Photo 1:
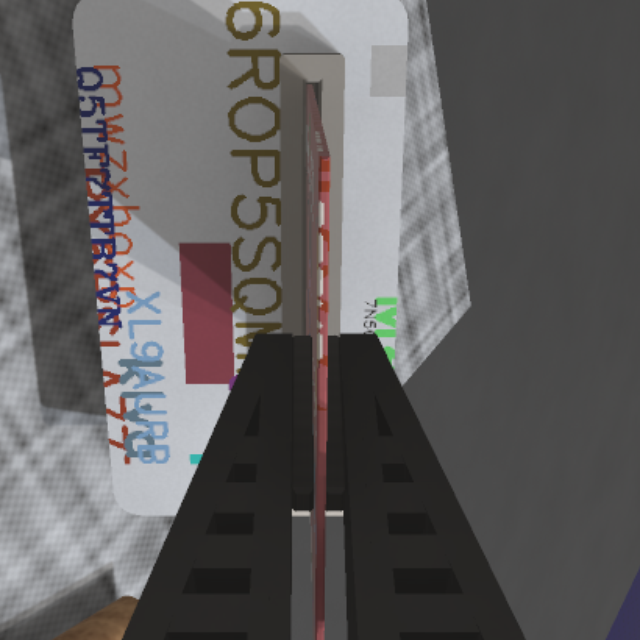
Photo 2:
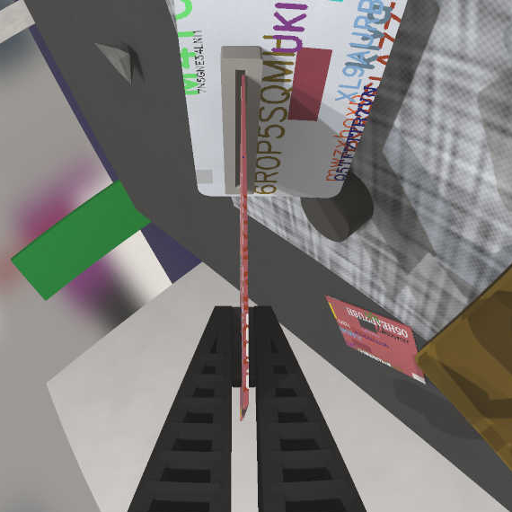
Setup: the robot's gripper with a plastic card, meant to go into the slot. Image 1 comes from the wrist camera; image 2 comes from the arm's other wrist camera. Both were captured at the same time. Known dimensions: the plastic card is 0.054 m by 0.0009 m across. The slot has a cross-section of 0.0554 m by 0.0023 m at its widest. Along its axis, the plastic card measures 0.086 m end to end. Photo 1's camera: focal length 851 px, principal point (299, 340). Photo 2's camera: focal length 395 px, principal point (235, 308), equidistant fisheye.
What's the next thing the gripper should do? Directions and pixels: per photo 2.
It's lined up and straight, so guide it straight in.
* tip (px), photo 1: (308, 235)
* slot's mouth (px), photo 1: (311, 237)
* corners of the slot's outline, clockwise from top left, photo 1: (305, 82), (318, 82), (316, 374), (305, 374)
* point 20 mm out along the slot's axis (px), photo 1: (313, 266)
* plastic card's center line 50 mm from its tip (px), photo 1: (314, 325)
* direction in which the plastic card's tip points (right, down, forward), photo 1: [0.00, -0.35, 0.94]
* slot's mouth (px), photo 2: (240, 138)
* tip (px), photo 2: (241, 139)
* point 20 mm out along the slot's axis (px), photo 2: (240, 185)
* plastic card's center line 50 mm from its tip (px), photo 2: (242, 277)
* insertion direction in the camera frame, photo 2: [0.00, -0.94, 0.33]
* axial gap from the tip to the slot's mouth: 0.2 mm
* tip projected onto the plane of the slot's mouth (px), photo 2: (241, 138)
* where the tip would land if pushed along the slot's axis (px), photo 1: (308, 235)

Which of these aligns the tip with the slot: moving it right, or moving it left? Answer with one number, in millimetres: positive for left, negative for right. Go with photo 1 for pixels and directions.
-0.5
